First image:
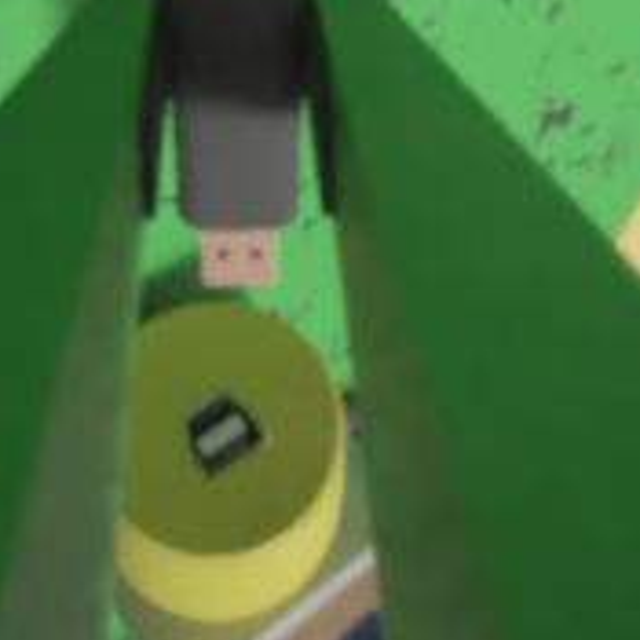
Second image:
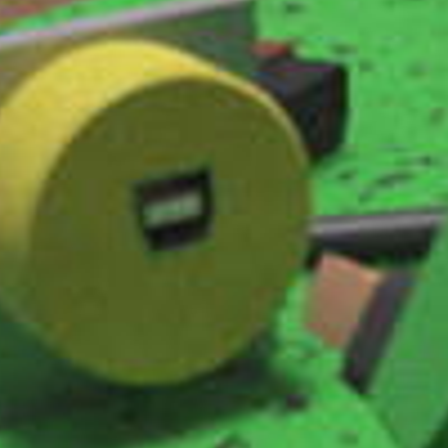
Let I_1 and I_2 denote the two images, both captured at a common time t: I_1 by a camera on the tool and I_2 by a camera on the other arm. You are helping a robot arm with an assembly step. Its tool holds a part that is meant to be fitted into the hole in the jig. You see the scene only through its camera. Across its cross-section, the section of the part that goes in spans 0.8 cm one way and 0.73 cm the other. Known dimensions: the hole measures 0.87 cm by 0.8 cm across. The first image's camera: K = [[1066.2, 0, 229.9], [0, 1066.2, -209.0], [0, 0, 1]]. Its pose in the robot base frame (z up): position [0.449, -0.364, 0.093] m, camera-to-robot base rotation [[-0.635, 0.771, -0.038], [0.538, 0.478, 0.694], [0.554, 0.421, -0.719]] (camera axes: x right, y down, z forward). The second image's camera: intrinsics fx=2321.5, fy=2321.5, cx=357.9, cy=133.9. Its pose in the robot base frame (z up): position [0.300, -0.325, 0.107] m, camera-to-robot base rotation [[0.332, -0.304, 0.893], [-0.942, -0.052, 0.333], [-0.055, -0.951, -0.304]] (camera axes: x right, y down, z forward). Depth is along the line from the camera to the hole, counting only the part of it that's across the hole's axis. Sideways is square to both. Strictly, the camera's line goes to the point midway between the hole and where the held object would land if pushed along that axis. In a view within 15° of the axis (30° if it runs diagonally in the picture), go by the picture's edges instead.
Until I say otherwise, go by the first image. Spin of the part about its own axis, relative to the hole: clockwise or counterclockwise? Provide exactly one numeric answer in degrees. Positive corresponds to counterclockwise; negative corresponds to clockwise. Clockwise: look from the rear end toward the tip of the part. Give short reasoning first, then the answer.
Across its tip, its midline runs from (204, 258) to (274, 257)
Matched to the hole, that would run from (210, 275) to (268, 240)
So it's rolled about 33° clockwise
=> -33
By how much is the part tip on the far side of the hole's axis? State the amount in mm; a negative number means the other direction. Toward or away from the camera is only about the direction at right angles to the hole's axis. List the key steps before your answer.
The first image: tip at (239, 257), hole at (221, 432)
The second image: tip at (340, 302), hole at (176, 211)
Let g be the gap along the axis, d the offset away from the first image's camera, and s the offset to the right in the first image
s ≈ 2.8 mm
In the first image it looks 17.0 mm out along the axis: 0.47 g + 0.88 d - 0.02 s = 17.0
In the second image it looks -0.3 mm across the axis (down is positive): 0.99 d + 0.12 s = -0.3
Solving: g = 37.5 mm, d = -0.6 mm
=> -0.6
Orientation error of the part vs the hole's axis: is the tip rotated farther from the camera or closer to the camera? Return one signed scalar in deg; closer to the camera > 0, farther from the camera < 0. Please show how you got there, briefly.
Tip at (239, 257)
30 mm back along its center line: (236, 67)
If it were straight, that would be at (236, 67)
The difference has a component of 0.0 px closer to the camera
At about 7.37 px/mm, that's 0.0 / 7.37 = 0.0 mm
Its rear end leans asin(0.0 / 30) = 0° that way
=> 0
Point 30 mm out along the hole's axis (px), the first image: (216, 292)
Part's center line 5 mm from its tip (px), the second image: (368, 318)
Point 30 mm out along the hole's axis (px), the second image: (320, 294)
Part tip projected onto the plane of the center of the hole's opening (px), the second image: (156, 197)
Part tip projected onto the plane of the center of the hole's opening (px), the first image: (242, 436)
